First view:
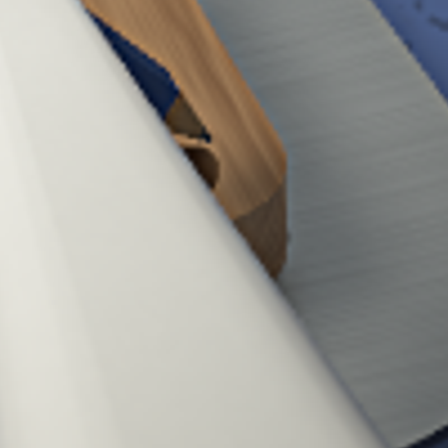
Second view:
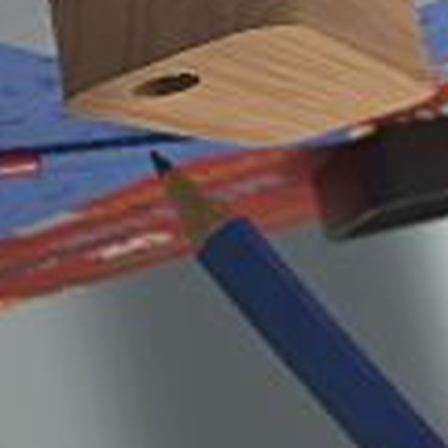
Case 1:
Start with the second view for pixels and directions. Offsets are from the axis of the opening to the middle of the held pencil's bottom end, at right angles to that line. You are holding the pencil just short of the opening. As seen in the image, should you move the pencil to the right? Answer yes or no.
Yes
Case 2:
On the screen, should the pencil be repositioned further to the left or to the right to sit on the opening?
It should be repositioned further to the right.
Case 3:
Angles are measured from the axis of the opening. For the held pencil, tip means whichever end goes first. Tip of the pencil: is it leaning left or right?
Left.
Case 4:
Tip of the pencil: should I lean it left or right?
Right.
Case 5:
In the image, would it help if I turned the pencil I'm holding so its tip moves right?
Yes
